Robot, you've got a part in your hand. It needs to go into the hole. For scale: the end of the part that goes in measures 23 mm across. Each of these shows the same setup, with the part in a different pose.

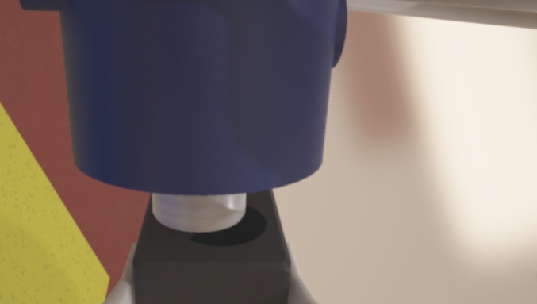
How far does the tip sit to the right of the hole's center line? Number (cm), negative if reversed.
-0.57
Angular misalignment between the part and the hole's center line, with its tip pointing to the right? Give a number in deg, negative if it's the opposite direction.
0
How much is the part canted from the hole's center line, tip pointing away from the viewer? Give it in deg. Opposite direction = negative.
-5
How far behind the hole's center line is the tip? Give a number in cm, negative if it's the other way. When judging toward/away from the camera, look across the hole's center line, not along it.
-0.43
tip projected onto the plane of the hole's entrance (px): [199, 230]

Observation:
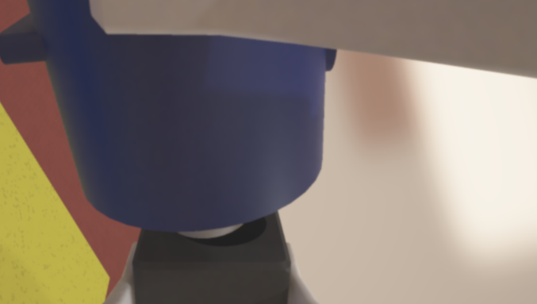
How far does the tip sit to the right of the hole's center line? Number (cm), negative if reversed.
-0.34
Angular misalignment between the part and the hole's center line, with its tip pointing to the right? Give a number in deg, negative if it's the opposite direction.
6
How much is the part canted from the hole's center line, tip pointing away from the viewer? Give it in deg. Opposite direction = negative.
7
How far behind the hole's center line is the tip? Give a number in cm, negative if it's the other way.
0.03
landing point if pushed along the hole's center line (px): [208, 220]

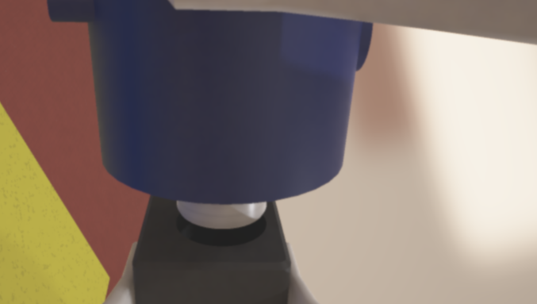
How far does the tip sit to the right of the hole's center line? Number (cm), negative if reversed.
0.00
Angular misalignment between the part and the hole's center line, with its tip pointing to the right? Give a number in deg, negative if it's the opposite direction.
0
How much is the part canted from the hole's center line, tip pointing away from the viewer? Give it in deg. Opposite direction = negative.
0
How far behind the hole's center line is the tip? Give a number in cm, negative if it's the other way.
0.00
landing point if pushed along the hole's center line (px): [221, 221]

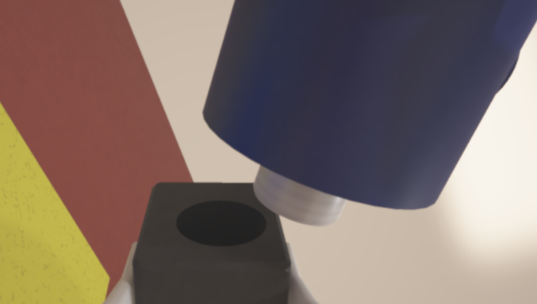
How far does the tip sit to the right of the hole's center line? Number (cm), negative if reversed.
1.87
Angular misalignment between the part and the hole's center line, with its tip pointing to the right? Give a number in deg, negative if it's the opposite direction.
-16
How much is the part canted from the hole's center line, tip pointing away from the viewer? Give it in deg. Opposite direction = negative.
-2
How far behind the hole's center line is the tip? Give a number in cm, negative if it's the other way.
-0.02
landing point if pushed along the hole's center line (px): [292, 226]

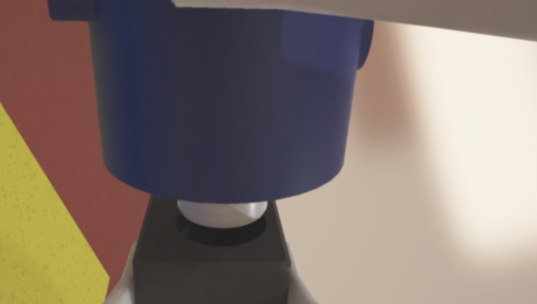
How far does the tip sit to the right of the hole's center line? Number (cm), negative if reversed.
0.02
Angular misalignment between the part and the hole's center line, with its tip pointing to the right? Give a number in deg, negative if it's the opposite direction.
0
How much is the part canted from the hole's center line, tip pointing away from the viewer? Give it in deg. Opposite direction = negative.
0
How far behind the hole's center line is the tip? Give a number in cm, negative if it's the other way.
0.01
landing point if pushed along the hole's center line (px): [221, 221]

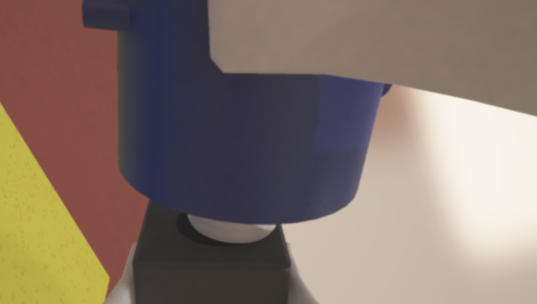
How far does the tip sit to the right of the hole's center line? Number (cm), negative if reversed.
0.27
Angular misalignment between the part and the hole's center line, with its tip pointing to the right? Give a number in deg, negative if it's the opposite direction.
-4
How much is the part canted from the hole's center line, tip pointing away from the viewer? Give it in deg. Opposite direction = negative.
1
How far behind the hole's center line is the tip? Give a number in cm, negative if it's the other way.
-0.12
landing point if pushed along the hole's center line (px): [231, 223]

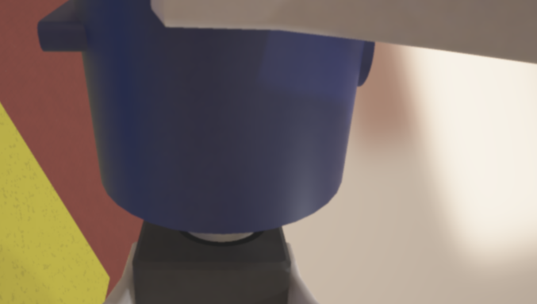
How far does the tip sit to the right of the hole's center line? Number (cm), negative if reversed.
0.00
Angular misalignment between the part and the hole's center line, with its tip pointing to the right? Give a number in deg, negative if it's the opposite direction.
1
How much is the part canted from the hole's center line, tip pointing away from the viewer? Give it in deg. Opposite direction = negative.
6
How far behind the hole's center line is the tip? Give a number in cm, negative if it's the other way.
-0.01
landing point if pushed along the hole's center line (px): [221, 221]

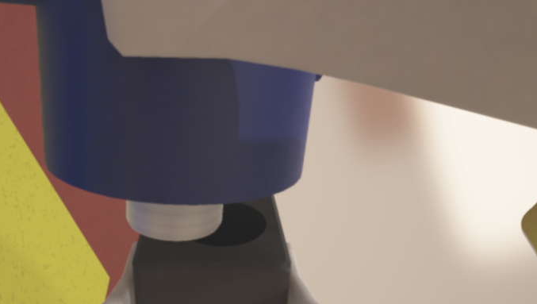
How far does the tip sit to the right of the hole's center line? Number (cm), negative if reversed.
-1.19
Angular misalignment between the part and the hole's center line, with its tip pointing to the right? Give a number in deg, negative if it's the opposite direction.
-4
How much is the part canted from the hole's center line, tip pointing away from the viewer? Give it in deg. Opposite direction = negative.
-6
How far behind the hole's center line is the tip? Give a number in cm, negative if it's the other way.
-0.75
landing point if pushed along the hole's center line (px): [174, 237]
